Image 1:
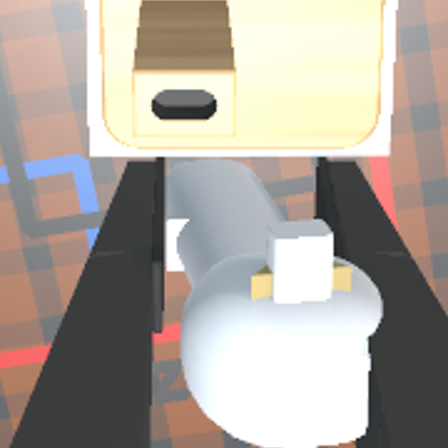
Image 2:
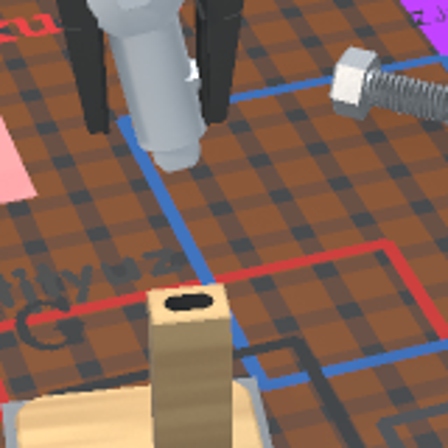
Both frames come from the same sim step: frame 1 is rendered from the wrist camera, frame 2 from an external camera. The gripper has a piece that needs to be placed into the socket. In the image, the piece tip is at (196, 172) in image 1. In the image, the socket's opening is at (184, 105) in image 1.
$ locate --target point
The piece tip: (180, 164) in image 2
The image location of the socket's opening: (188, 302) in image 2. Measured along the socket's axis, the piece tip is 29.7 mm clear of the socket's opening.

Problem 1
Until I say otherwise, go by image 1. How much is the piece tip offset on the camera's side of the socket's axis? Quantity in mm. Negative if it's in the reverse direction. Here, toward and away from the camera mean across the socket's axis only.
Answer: 3.7
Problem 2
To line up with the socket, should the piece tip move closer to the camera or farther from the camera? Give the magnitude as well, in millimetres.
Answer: 3.7 mm farther
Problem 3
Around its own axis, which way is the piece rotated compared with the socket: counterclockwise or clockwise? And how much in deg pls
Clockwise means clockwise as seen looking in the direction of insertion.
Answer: 0°
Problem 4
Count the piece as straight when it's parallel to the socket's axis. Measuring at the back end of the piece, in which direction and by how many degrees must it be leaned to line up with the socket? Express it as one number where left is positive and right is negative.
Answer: +11°
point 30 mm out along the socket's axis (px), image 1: (184, 207)
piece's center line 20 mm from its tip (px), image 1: (244, 261)
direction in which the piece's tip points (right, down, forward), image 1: [-0.19, -0.27, 0.94]
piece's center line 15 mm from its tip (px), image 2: (158, 83)
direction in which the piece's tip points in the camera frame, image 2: [0.19, 0.69, 0.70]
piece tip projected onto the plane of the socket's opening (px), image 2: (184, 317)
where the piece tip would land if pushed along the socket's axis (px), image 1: (194, 76)
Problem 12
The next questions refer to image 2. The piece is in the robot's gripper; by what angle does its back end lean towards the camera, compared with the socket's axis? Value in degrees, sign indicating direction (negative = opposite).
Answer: 1
